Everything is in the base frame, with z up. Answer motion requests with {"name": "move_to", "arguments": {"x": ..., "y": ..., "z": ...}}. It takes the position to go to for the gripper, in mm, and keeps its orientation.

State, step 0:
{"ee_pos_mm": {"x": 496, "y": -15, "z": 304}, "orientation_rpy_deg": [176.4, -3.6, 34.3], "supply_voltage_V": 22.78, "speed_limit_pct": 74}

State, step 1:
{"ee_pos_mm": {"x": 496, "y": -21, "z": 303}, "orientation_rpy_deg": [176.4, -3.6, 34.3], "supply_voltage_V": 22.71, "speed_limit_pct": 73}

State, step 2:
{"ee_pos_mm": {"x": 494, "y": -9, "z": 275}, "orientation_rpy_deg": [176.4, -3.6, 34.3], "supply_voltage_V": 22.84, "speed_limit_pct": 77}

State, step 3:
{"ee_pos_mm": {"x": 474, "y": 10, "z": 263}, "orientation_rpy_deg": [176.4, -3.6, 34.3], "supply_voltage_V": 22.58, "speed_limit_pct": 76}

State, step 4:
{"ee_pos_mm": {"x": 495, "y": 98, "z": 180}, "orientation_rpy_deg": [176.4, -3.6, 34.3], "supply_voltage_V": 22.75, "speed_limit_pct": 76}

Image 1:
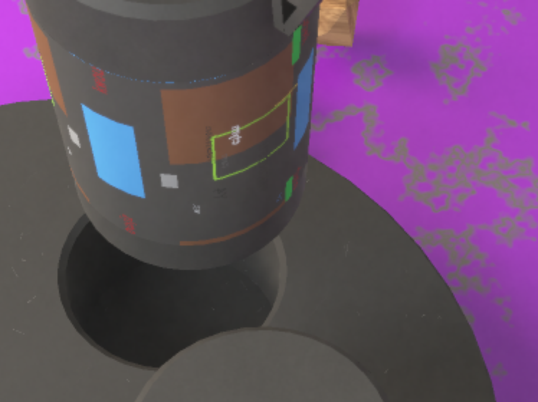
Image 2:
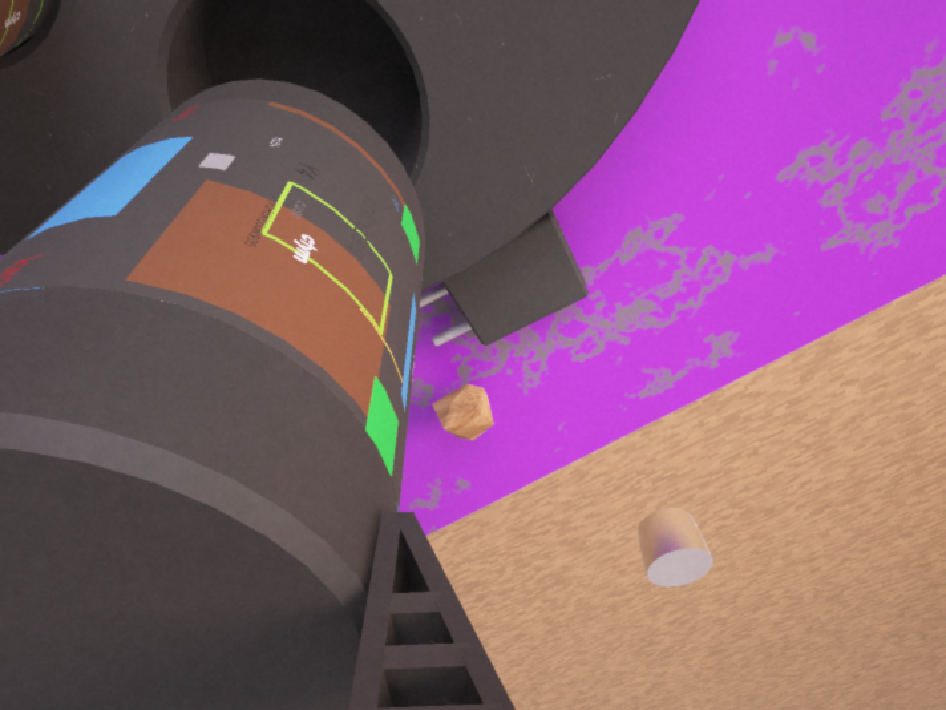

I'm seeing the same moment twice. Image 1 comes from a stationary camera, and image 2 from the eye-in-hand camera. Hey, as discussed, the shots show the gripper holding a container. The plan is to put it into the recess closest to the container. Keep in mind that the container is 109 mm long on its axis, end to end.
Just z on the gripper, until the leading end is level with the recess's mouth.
{"name": "move_to", "arguments": {"x": 495, "y": 98, "z": 141}}

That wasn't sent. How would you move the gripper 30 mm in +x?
{"name": "move_to", "arguments": {"x": 525, "y": 98, "z": 180}}

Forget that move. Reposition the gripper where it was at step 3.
{"name": "move_to", "arguments": {"x": 474, "y": 10, "z": 263}}
